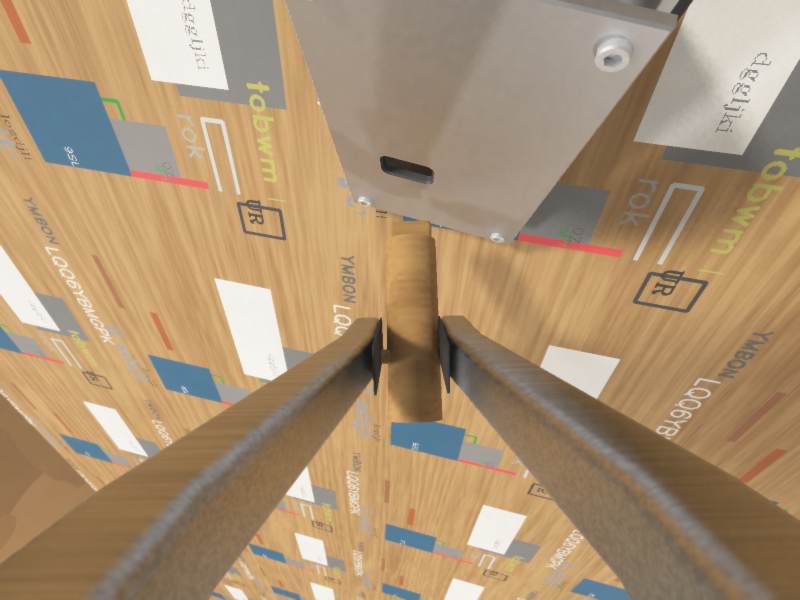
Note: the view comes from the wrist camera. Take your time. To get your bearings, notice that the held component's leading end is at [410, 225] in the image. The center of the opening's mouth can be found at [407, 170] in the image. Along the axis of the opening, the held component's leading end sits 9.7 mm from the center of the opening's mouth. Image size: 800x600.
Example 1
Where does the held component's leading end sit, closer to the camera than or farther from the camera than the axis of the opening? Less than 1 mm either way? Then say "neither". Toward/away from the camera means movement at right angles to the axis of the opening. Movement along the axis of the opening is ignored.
farther
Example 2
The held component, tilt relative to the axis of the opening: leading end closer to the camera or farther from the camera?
farther
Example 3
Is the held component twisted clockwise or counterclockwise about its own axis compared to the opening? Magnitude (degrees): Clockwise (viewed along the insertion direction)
0°
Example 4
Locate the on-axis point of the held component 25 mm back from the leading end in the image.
[412, 302]
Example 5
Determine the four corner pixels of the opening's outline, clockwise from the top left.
[381, 155], [432, 169], [431, 184], [383, 172]
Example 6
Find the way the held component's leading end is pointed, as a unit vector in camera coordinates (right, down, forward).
[-0.02, -0.98, 0.20]
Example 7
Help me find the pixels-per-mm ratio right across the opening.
3.5
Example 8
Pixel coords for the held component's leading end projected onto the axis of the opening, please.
[397, 201]
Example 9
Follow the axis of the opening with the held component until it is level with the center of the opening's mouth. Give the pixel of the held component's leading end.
[418, 197]
